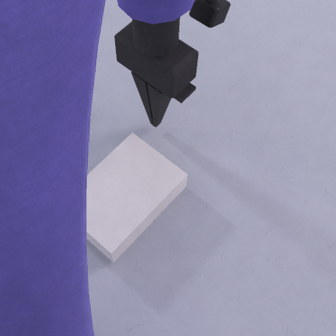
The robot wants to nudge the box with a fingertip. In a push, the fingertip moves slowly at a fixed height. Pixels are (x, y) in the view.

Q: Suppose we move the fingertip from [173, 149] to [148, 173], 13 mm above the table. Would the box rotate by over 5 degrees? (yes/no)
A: no
